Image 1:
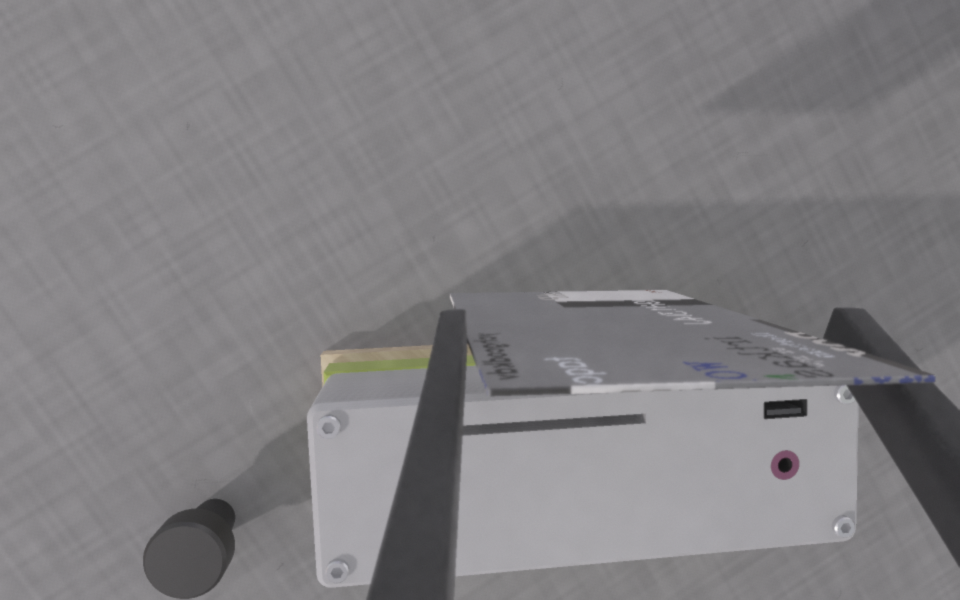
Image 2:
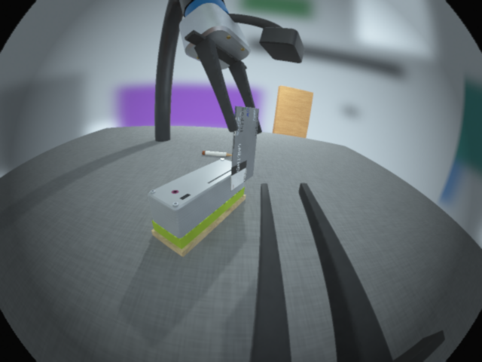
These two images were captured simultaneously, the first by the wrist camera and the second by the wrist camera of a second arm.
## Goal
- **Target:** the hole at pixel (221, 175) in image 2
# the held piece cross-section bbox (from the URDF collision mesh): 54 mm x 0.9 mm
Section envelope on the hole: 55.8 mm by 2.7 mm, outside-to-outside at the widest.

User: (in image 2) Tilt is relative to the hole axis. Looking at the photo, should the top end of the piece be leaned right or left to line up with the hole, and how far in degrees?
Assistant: Right, 2°
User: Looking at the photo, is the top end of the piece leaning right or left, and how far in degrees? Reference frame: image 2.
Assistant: Left, 2°
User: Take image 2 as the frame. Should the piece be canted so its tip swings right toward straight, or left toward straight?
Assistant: Left
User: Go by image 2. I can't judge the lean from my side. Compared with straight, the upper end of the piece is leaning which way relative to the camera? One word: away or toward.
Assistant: away
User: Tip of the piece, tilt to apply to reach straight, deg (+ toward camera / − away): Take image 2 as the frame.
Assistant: -2°
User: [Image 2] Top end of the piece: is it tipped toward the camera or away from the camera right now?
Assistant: away
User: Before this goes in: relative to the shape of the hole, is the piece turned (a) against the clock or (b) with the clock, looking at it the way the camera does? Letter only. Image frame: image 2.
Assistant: b
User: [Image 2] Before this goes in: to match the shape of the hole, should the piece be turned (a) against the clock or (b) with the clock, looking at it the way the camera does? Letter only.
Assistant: a
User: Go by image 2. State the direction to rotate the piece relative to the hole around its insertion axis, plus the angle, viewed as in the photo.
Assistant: counterclockwise, 2°
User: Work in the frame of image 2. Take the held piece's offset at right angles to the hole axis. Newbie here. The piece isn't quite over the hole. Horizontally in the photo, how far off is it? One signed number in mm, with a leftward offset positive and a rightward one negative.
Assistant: -27.3 mm
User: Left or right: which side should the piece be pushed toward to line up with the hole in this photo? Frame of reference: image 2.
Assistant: left
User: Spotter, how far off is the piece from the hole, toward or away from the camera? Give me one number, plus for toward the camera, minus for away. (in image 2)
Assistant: +20.7 mm
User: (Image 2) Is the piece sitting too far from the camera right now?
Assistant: No
